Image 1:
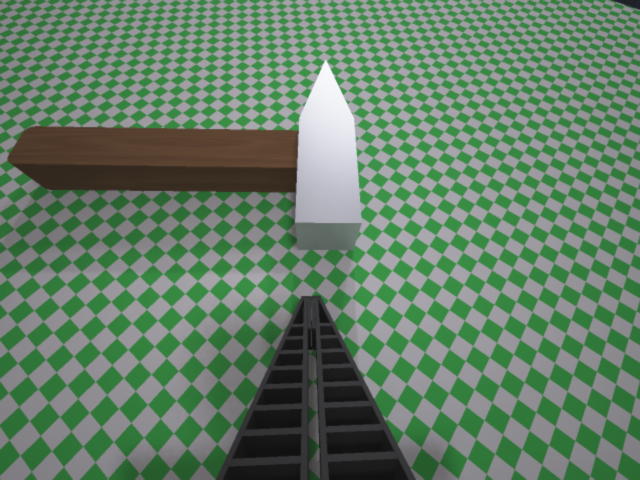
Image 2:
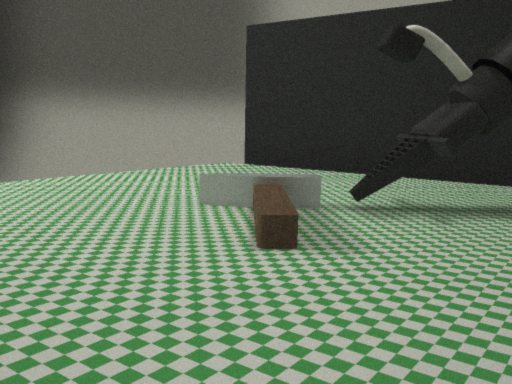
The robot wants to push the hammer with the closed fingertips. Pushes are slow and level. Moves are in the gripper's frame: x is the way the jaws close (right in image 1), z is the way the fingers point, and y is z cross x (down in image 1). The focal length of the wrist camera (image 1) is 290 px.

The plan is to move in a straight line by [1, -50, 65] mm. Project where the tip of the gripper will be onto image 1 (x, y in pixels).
[310, 171]

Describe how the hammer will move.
It slides along with almost no turn.

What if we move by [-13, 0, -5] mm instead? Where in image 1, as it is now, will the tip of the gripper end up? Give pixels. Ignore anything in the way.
[284, 313]

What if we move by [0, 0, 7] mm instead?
[310, 296]

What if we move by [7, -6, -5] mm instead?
[326, 302]

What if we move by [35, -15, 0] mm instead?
[386, 277]
